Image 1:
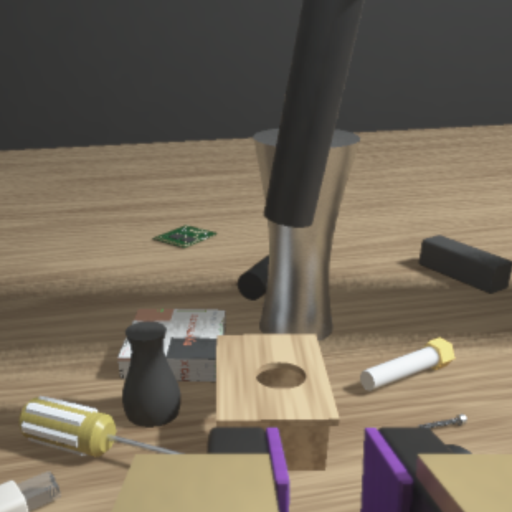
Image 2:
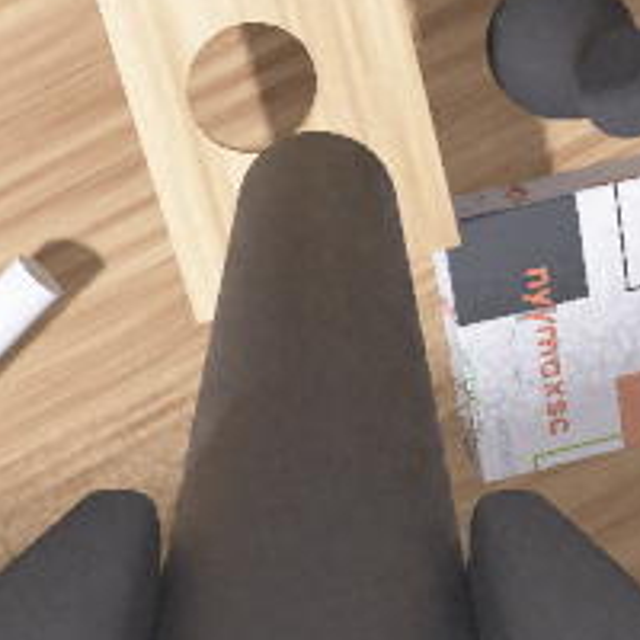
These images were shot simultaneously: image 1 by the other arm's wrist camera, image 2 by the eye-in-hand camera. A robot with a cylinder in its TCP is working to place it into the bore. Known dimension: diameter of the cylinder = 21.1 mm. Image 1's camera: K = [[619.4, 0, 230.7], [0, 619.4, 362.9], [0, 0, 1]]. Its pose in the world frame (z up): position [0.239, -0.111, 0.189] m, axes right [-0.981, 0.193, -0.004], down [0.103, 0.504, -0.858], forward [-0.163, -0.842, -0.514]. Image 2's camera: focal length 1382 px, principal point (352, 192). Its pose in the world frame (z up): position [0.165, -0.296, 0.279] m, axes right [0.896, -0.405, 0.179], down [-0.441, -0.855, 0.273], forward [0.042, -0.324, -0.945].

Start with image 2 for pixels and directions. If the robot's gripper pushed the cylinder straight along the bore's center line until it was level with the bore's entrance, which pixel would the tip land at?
(252, 88)

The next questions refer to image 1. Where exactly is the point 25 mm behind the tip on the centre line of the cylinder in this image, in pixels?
(300, 157)

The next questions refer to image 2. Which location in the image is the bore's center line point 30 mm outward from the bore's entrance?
(274, 126)

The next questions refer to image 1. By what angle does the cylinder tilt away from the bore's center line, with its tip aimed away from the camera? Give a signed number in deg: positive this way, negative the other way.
1

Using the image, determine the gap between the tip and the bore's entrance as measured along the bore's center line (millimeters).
77

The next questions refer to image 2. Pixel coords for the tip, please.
(317, 208)

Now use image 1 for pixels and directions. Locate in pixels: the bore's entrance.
(280, 375)

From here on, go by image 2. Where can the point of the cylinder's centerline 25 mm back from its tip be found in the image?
(317, 273)

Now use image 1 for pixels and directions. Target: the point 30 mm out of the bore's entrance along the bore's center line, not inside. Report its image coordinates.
(283, 319)

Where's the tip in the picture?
(288, 218)

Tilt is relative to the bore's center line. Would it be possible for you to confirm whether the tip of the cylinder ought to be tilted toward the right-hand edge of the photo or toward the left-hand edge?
It ought to be tilted toward the right-hand edge.

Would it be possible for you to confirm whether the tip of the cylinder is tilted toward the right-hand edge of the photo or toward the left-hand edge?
It is tilted toward the left-hand edge.

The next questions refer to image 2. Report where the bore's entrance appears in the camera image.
(253, 88)

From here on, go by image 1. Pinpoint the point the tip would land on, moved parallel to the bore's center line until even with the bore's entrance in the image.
(281, 375)
